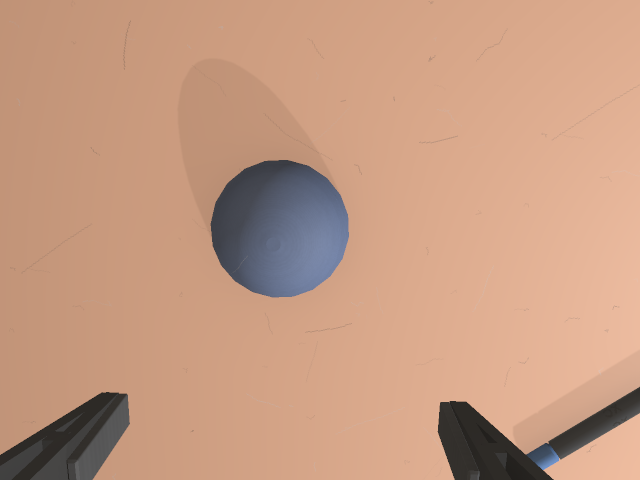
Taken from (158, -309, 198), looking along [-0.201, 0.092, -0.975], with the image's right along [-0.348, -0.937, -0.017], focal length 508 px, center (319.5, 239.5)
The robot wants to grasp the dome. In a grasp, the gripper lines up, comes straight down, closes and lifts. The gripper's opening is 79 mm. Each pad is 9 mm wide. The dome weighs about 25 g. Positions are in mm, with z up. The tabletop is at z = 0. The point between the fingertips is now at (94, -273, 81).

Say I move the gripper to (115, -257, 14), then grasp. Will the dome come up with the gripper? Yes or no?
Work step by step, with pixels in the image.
Open fingertips: (136, 280) and (344, 285)
Their height above the table: 14 mm
Way in: clear.
The fingers overlap it by 9 mm from their tips.
They meet a corner or a slope.
That's too steep for friction to hold.
Answer: No

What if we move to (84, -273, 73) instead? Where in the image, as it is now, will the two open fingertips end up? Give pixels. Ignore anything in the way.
(156, 426) and (444, 434)

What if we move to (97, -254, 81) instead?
(56, 423) and (362, 431)

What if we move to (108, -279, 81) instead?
(128, 356) and (445, 364)
